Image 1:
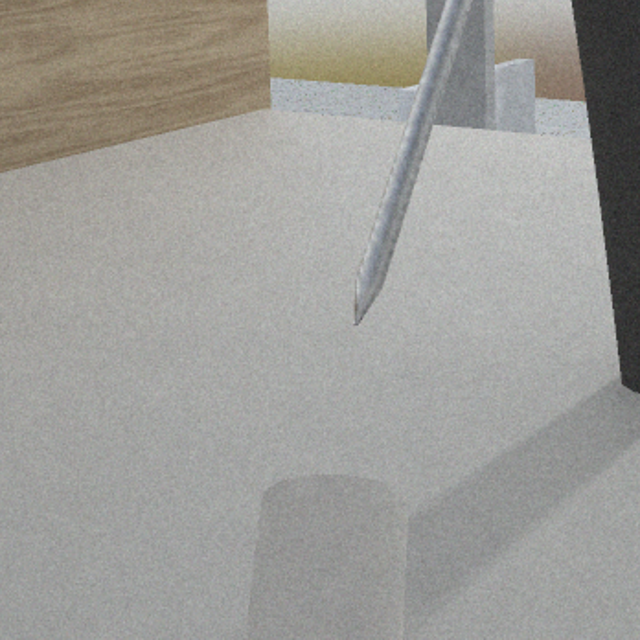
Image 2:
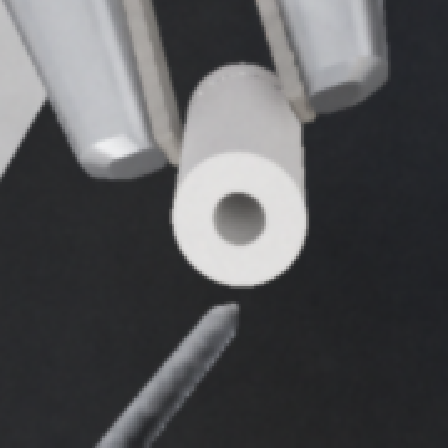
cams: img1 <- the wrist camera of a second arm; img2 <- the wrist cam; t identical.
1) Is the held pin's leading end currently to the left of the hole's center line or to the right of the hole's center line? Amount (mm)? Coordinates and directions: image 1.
0.5 mm right
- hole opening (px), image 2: [239, 218]
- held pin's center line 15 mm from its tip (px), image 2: [171, 386]
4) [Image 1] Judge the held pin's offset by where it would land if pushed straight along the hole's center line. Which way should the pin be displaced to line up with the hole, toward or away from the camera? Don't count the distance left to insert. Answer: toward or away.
toward
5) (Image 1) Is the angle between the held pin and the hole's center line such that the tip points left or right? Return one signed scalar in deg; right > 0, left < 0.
-13
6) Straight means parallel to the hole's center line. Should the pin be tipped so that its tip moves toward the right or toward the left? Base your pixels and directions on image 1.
Its tip should move toward the right.
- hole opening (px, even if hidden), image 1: [335, 503]
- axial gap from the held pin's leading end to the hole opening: 15.1 mm
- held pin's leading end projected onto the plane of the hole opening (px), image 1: [341, 508]
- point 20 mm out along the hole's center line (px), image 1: [354, 267]
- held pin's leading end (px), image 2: [235, 306]
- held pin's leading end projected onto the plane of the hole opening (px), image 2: [238, 231]
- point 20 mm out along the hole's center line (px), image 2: [234, 319]
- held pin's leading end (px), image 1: [355, 324]
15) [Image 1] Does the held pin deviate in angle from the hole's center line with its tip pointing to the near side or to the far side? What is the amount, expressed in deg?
9° to the far side
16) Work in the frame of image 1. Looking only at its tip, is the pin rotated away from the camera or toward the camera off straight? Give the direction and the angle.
Away from the camera, 9°
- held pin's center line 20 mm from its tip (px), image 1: [420, 120]
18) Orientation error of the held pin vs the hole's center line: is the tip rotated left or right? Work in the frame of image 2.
right
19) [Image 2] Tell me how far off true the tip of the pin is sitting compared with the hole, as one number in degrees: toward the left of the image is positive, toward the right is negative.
-15°
